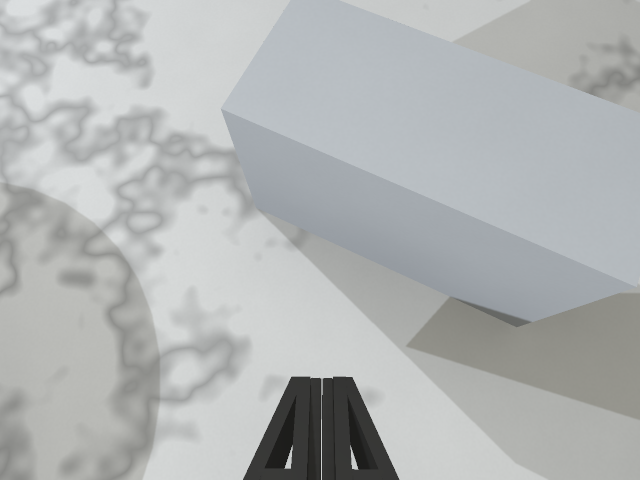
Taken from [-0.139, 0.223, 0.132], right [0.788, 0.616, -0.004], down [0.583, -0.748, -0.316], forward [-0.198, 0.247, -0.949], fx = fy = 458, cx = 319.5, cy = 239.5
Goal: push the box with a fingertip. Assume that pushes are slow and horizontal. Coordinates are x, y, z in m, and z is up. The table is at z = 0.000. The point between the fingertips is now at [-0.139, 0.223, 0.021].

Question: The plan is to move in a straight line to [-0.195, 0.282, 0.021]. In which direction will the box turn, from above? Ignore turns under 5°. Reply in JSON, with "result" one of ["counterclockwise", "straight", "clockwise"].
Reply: {"result": "clockwise"}

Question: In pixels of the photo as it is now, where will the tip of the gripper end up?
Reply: [291, 93]

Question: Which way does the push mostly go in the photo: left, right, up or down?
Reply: up

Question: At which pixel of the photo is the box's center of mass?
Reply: [421, 176]

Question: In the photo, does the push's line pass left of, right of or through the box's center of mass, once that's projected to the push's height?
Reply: Left of it
